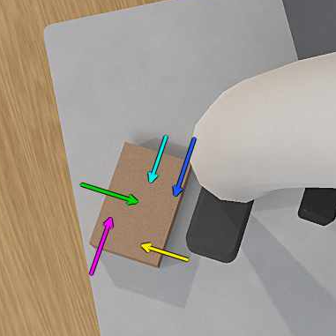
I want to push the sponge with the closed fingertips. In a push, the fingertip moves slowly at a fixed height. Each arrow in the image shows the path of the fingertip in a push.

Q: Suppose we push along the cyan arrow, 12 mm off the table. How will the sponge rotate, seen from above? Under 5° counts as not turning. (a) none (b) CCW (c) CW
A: a
